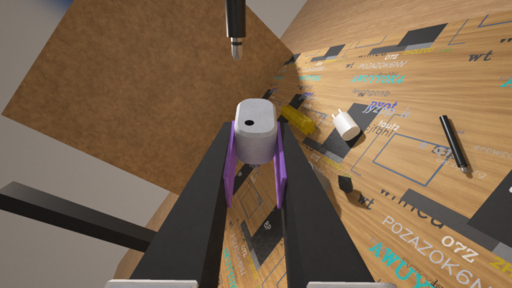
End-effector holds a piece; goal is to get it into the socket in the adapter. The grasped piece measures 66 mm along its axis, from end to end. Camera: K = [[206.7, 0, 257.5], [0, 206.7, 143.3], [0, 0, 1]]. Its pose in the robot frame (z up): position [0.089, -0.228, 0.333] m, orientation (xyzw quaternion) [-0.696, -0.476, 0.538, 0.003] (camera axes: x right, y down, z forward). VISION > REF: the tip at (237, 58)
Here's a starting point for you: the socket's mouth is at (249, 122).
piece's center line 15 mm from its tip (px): (235, 7)
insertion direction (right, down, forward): [-0.02, 0.75, 0.66]
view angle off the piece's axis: 77°
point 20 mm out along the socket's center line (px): (249, 74)
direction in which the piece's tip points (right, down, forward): [-0.02, 0.81, 0.58]
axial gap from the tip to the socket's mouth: 23.2 mm
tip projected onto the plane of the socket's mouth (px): (239, 115)

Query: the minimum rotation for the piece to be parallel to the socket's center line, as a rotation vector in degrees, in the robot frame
[0, 4, -4]

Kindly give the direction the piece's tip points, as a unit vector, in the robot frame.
[0.10, -0.75, -0.65]

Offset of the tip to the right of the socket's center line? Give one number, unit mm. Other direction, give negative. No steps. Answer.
-3.9

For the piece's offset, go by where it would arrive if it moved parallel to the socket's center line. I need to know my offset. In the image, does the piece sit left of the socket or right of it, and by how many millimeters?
Left of it, 3.9 mm

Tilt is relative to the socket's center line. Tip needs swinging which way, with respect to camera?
Away from the camera.

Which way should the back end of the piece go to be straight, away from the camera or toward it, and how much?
Toward the camera, 6 degrees.

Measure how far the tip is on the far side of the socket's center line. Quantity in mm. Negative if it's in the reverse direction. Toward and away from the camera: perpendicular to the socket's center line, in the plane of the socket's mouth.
5.6

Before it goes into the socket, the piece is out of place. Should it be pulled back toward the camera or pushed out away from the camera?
Pulled back
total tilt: 6°
